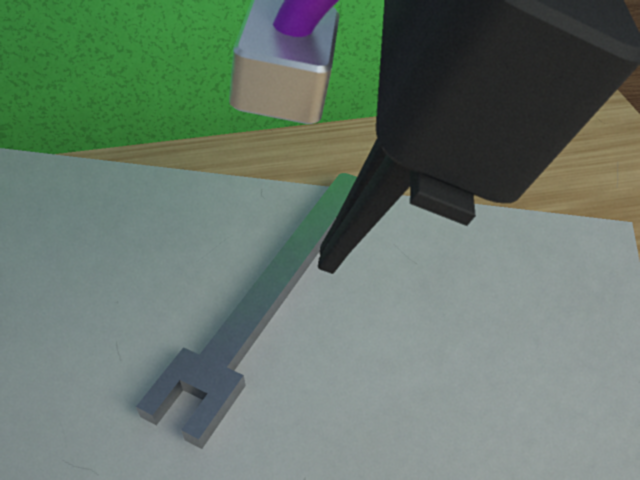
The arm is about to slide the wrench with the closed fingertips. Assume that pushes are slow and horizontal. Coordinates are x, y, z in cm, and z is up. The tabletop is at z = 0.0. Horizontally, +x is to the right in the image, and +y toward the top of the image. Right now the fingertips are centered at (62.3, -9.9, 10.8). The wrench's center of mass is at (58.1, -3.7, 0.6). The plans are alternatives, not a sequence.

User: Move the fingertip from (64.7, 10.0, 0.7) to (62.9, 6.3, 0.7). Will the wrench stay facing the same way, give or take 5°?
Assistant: Yes

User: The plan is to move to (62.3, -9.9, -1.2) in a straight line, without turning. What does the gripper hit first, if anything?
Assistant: The table

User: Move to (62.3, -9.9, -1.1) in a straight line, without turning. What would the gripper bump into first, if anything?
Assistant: The table
